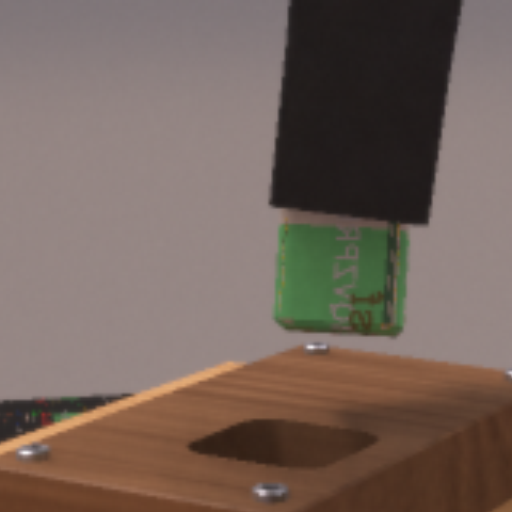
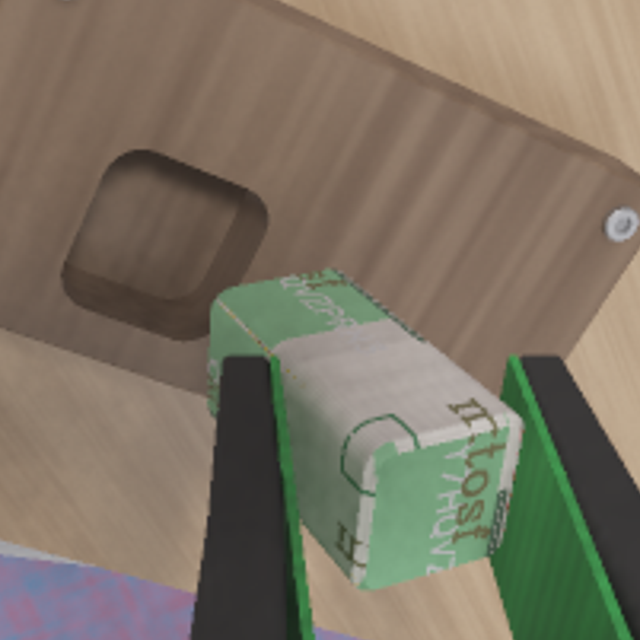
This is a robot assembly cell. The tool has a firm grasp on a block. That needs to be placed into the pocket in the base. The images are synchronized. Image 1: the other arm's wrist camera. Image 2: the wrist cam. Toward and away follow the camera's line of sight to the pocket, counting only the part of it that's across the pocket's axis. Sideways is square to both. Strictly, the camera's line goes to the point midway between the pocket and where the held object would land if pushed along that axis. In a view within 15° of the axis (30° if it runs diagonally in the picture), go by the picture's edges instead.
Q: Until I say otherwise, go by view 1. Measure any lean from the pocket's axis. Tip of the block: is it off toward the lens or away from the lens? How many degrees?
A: Toward the lens, 14°
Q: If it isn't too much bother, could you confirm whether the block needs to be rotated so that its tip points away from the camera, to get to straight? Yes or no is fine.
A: Yes
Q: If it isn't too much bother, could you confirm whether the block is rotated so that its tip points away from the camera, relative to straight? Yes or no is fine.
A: No
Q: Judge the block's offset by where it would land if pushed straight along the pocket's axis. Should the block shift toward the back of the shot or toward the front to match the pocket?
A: Toward the front
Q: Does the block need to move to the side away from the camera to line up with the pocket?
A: No
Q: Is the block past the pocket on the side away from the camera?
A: Yes
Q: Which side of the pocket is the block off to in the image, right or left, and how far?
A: Right, 7.5 mm
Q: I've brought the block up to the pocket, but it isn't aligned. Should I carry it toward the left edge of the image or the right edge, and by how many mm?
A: The left edge, 7.5 mm
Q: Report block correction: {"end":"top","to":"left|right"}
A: {"end":"top","to":"left"}
